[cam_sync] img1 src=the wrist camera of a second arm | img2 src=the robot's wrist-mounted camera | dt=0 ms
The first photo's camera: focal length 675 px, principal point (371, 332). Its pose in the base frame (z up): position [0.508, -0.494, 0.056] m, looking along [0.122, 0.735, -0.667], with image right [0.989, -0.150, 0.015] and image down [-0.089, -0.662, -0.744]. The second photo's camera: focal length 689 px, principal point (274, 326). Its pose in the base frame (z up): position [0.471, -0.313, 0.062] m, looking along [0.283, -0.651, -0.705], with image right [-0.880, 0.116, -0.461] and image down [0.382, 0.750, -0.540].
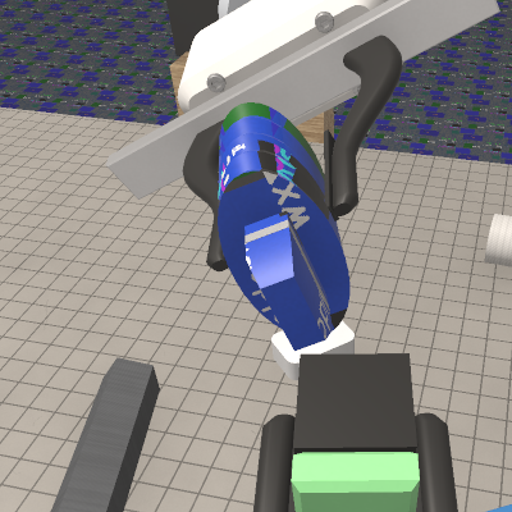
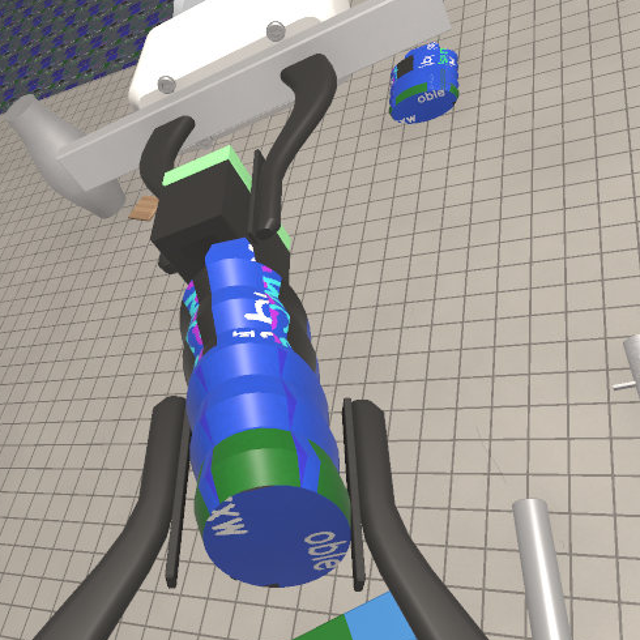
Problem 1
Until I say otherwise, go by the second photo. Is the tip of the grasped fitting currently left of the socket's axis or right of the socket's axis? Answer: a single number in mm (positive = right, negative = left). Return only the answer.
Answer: 3
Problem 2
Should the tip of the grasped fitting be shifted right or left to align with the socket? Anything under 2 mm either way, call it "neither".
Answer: left
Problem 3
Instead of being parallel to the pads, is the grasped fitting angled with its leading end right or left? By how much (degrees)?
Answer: 9° left
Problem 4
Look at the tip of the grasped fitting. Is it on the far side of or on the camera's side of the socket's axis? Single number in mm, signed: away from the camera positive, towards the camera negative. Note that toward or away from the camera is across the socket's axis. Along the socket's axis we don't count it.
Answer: -14
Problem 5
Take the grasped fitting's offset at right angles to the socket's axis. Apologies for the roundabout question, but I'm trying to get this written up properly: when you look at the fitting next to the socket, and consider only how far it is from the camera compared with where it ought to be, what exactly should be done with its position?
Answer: Move it farther from the camera
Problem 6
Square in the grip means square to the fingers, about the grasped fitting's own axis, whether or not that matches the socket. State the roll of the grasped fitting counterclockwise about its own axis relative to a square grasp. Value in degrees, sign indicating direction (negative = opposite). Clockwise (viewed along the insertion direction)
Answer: 10
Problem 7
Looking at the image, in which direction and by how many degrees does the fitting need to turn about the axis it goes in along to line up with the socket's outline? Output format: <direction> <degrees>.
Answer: counterclockwise 18
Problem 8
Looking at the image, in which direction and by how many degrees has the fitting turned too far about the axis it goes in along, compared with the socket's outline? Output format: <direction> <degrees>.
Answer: clockwise 18
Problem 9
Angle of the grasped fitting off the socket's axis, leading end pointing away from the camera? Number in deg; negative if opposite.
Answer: -1
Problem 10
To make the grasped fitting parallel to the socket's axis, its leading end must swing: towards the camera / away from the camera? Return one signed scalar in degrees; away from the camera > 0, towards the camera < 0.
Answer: 1
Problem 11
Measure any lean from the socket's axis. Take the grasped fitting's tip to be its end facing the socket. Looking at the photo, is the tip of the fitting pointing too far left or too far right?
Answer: It's pointing too far left.
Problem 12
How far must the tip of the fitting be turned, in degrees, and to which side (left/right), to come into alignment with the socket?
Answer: 10 degrees, right
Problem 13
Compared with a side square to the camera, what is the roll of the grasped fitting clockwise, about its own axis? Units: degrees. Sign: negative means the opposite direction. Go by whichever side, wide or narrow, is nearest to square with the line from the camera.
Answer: -5
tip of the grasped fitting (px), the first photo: (294, 315)
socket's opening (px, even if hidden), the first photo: (355, 409)
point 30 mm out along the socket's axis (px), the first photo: (354, 290)
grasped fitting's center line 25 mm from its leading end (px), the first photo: (284, 239)
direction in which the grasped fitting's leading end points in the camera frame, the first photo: [0.16, 0.63, -0.76]
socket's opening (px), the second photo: (222, 275)
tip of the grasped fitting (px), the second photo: (237, 269)
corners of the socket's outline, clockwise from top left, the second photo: (177, 248), (213, 234), (263, 300), (229, 311)
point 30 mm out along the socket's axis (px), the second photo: (208, 389)
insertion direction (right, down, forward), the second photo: [0.03, -0.75, 0.66]
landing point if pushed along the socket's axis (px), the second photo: (241, 225)
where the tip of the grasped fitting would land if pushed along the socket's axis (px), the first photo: (289, 371)
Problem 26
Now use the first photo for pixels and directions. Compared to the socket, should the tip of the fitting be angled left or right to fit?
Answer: Left.
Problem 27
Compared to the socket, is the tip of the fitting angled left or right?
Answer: Right.
